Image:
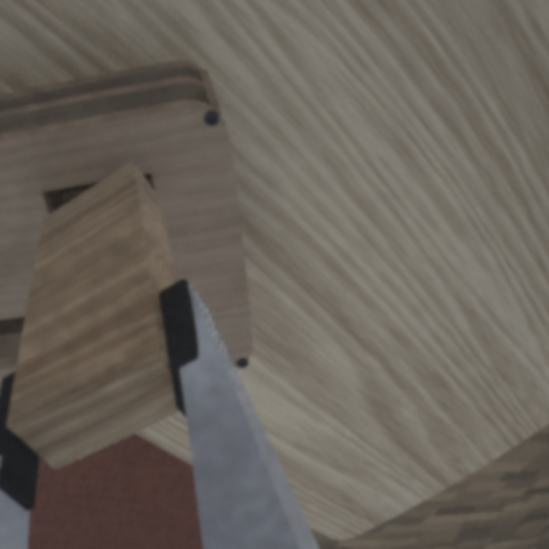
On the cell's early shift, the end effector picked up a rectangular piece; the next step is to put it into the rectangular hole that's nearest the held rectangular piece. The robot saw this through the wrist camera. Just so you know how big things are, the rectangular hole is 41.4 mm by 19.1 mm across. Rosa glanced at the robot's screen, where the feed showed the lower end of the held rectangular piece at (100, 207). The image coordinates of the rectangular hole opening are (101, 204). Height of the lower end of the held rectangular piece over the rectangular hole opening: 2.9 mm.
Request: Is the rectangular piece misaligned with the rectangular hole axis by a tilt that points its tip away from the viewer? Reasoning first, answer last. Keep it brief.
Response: If it were straight, the rectangular piece would be seen about 32° from end-on
It's seen about 25° from end-on
Its tail end leans 32 - 25 = 7° toward the viewer, so its tip points away from the viewer
Answer: Yes
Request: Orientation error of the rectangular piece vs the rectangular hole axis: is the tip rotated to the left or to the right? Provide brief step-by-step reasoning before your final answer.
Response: Tip at (100, 207)
50 mm back along its center line: (101, 277)
If it were straight, that would be at (93, 294)
The difference has a component of 6.4 px to the right
At about 3.32 px/mm, that's 6.4 / 3.32 = 1.9 mm
Its tail end leans asin(1.9 / 50) = 2° that way, so its tip points to the left
Answer: Left
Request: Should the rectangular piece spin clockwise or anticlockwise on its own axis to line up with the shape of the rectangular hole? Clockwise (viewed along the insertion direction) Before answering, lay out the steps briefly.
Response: Across its tip, its midline runs from (59, 232) to (143, 180)
Matched to the rectangular hole, that would run from (51, 217) to (150, 197)
So it's rolled about 22° anticlockwise
Answer: Clockwise
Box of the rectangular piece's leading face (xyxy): [47, 164, 154, 247]
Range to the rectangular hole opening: 23.2 cm
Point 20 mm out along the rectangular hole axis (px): (99, 234)
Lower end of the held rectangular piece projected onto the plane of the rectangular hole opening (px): (101, 203)
